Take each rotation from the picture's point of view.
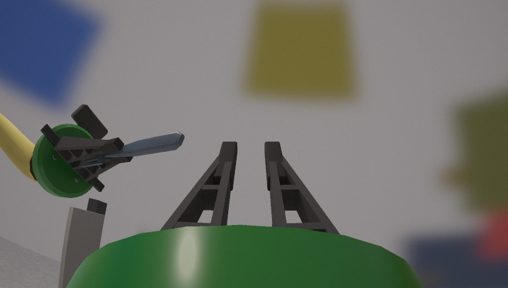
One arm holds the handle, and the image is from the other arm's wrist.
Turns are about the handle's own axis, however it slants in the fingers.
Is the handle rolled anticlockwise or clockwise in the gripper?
anticlockwise
